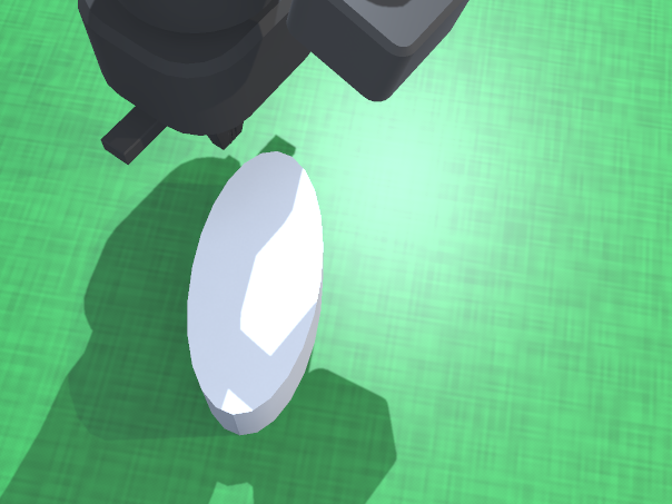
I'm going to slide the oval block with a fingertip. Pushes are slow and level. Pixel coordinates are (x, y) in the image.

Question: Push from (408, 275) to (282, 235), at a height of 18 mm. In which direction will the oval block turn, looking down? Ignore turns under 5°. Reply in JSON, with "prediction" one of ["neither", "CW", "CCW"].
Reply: {"prediction": "CCW"}
